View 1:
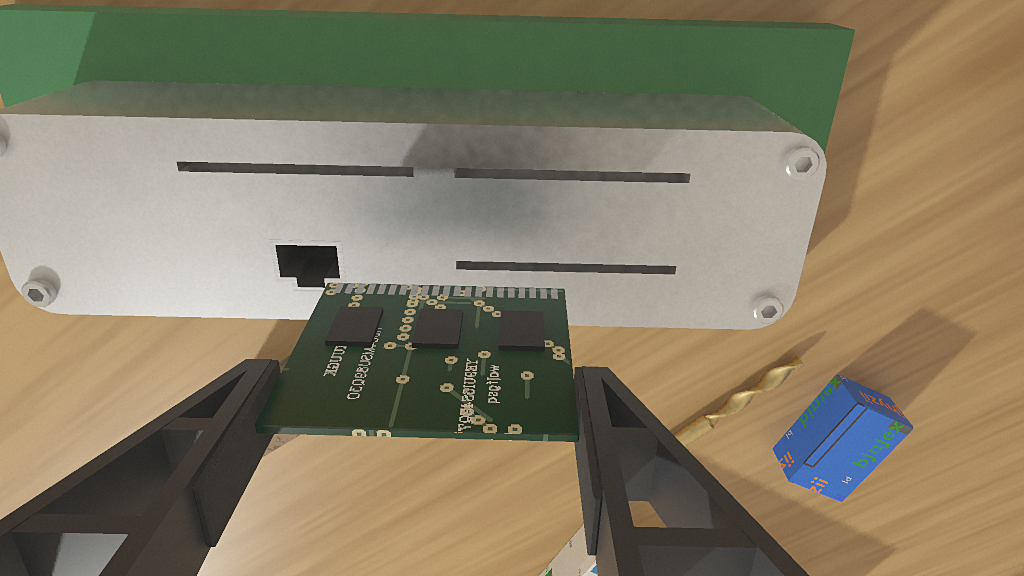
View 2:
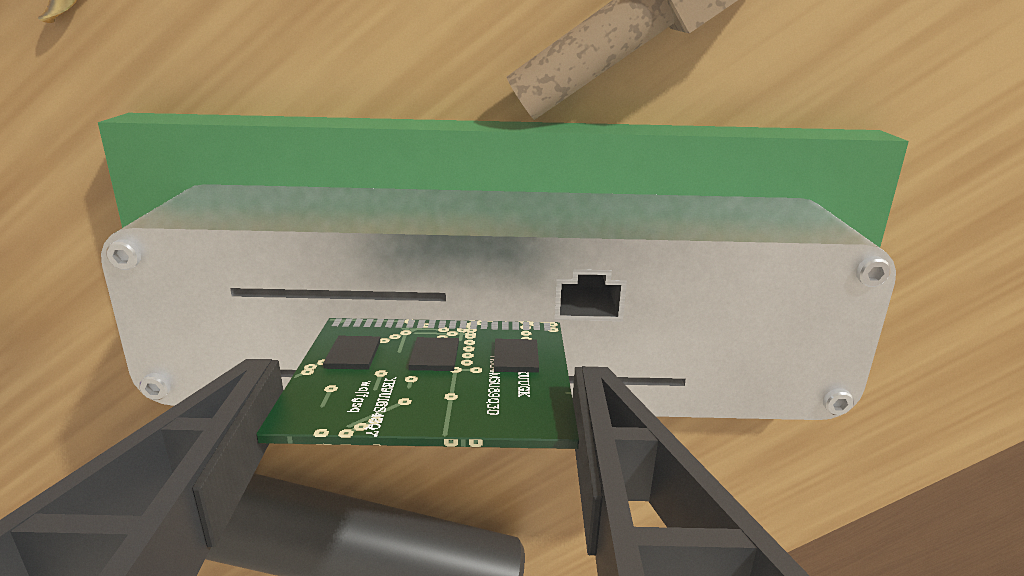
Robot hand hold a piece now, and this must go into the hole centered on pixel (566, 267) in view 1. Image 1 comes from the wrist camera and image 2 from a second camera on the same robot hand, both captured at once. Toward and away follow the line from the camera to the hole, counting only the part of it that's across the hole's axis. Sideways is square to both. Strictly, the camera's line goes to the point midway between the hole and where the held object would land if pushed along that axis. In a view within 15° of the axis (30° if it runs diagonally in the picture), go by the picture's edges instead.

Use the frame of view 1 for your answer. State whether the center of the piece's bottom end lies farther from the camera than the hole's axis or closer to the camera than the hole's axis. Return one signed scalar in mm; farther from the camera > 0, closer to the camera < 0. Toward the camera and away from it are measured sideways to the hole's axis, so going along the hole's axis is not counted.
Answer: -0.2
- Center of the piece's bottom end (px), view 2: (444, 323)
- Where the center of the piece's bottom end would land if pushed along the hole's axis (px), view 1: (451, 263)
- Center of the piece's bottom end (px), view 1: (446, 288)
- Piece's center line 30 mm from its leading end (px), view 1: (425, 390)
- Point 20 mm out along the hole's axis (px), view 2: (311, 341)
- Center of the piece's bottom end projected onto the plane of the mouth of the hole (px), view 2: (450, 299)
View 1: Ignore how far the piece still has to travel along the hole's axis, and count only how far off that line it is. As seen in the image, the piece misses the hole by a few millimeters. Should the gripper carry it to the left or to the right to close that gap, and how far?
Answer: To the right, 23.4 mm
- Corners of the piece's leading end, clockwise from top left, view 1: (329, 281), (562, 287), (562, 295), (330, 289)
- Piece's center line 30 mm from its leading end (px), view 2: (426, 405)
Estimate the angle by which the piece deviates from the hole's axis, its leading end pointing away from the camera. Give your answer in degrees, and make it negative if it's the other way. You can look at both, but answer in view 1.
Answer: -3
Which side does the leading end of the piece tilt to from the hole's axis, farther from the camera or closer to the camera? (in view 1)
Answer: Closer
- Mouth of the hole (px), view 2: (338, 294)
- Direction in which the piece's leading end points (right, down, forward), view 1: [0.02, -0.51, 0.86]
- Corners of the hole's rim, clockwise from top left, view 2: (230, 288), (445, 292), (445, 301), (231, 296)
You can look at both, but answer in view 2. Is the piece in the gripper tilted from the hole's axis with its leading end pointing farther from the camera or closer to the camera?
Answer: Farther
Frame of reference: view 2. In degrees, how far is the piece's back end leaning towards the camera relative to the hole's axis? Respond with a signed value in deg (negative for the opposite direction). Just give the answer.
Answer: 3
